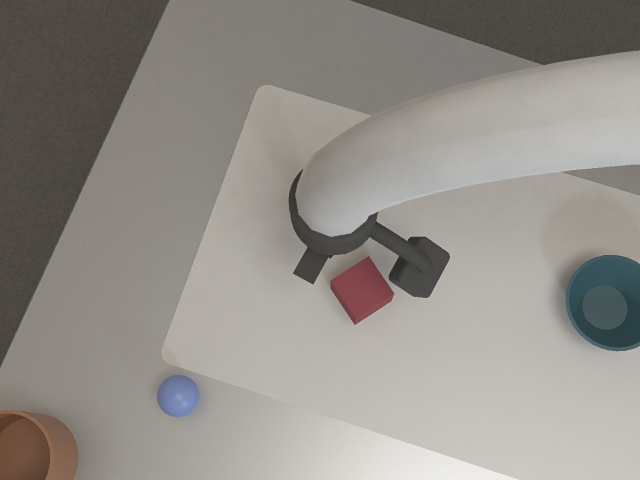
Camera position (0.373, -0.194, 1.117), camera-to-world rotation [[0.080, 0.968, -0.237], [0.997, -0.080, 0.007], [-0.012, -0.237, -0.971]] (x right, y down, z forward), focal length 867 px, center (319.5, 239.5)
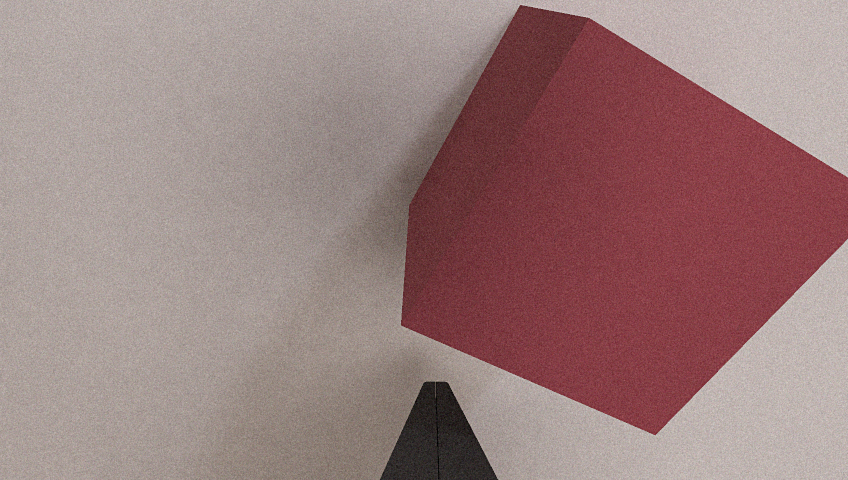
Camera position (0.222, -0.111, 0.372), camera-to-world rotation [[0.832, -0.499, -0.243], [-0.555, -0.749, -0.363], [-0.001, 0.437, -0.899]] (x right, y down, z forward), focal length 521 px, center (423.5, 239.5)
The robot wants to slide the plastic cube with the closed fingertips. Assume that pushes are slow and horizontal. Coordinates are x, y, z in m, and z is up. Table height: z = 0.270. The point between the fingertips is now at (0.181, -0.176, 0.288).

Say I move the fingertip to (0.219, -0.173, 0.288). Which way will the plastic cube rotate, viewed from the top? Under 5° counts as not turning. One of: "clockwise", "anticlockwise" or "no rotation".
anticlockwise

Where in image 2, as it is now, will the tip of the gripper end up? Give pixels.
(595, 298)

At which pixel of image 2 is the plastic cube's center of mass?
(582, 203)
